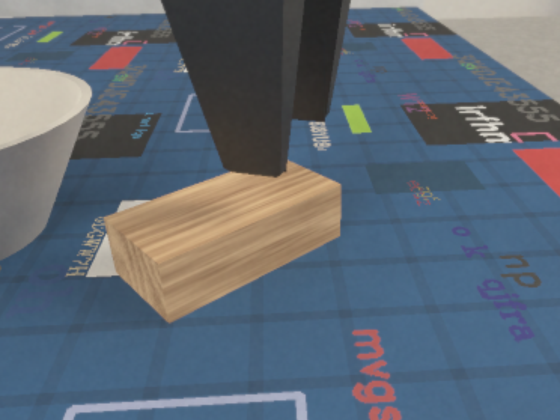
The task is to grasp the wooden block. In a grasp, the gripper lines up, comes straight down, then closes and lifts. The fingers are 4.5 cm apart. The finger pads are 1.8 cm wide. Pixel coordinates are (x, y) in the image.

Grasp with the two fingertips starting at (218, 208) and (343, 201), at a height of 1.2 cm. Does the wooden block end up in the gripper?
No
